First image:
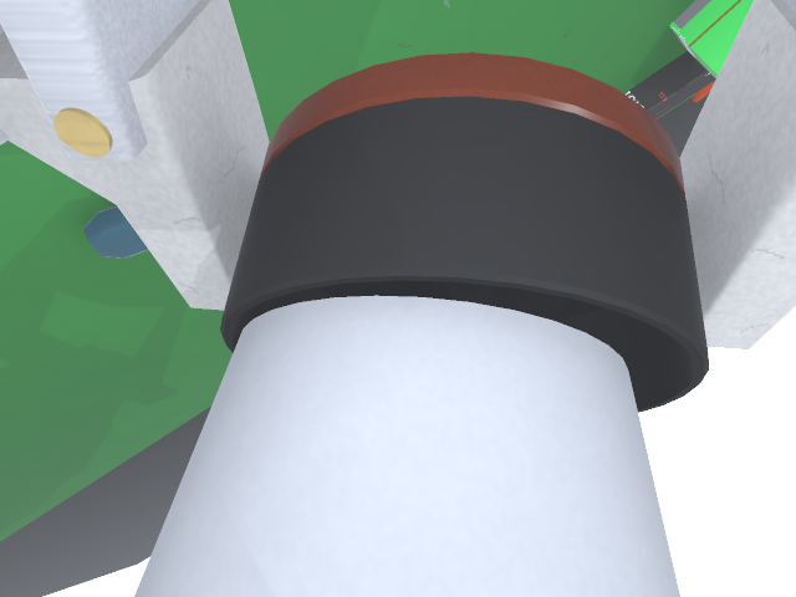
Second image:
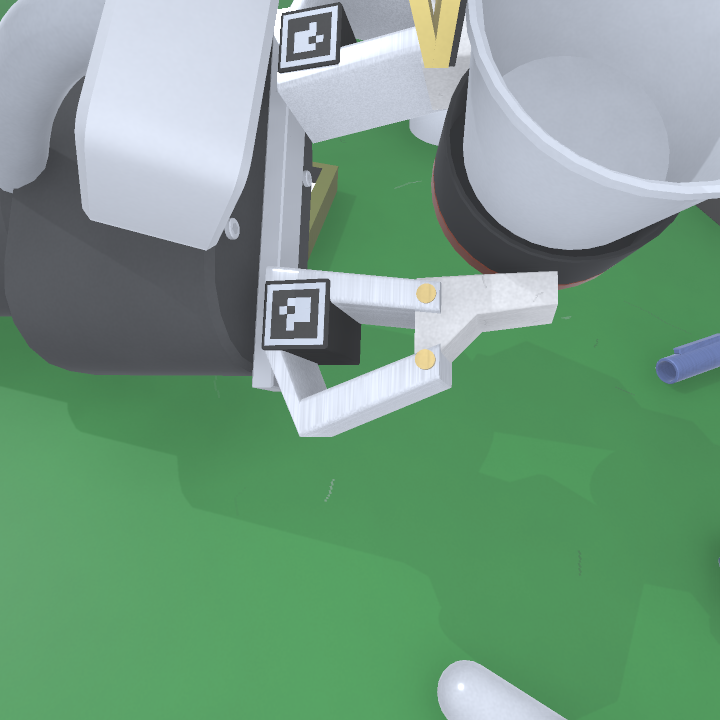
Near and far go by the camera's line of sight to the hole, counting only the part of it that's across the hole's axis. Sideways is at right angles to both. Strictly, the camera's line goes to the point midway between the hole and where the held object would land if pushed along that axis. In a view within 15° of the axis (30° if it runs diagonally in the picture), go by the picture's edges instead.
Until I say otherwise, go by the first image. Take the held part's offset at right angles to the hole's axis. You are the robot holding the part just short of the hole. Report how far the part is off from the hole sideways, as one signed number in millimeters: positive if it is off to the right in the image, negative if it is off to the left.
-3 mm

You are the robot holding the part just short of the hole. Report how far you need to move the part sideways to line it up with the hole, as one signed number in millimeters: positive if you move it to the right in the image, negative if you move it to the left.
+3 mm

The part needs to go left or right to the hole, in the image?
Right

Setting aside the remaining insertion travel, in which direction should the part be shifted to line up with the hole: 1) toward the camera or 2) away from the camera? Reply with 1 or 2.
2
